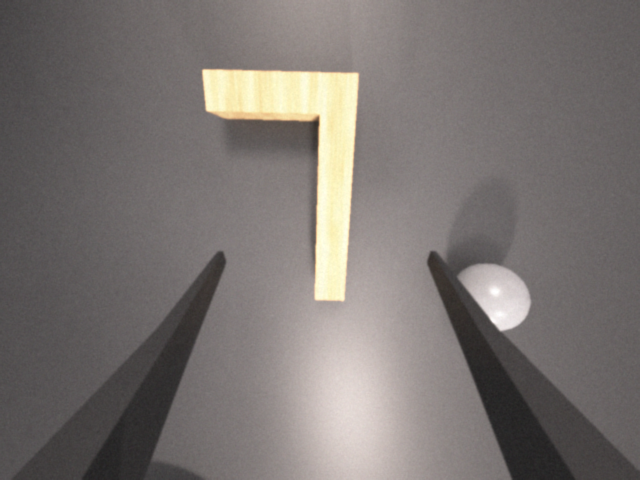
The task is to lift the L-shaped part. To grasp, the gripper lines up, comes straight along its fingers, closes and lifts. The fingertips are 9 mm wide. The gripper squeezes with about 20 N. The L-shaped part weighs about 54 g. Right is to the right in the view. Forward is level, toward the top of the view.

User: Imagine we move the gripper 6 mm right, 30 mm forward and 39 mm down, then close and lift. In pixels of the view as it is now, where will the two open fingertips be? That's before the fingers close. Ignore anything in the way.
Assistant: [253, 188] and [420, 186]

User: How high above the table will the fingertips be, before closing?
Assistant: 16 mm

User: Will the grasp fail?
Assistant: No

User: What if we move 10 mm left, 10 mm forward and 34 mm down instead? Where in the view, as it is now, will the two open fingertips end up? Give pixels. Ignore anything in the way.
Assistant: [227, 220] and [392, 220]

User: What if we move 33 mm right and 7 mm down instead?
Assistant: [292, 252] and [488, 251]

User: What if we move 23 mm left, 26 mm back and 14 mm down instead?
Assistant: [199, 288] and [372, 288]
